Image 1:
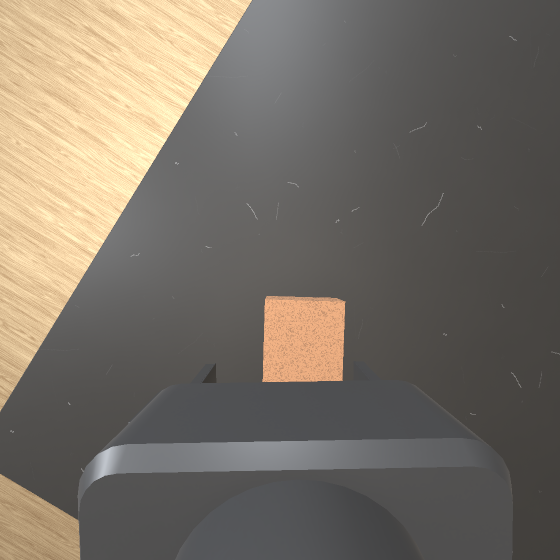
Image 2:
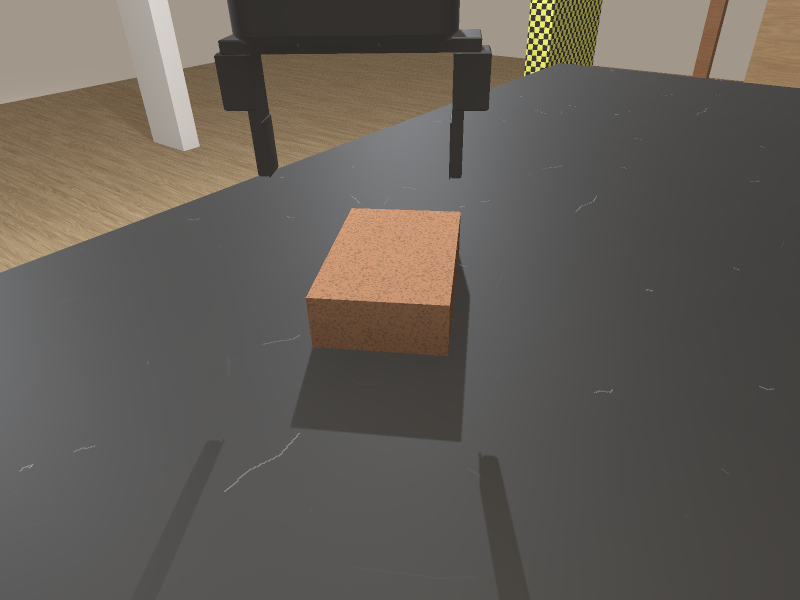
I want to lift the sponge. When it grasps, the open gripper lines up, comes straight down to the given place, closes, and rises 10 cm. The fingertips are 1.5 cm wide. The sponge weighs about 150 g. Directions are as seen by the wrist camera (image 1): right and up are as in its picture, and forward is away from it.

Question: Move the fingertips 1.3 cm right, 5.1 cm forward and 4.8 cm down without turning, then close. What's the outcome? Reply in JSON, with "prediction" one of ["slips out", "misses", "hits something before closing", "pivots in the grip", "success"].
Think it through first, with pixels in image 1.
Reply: Open fingertips: (248, 403) and (348, 401)
Their height above the table: 1.7 cm
Way in: clear.
The fingers overlap it by 1.1 cm from their tips.
Width at the pads: 6.6 cm
Once gripped, the pads press on it head-on.
Weight: about 150 g
Center of mass: (301, 355), 4.1 cm horizontally from the middle of where it's gripped
The pads can hold that.
Answer: {"prediction": "success"}

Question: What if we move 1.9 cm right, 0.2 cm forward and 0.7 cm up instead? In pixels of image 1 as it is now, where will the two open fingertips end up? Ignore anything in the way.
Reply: (246, 363) and (381, 361)

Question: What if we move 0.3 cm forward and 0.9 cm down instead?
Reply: (217, 385) and (351, 383)

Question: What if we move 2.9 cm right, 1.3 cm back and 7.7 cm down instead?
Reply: (258, 513) and (408, 510)

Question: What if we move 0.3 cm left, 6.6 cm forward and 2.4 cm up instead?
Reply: (233, 319) and (327, 317)
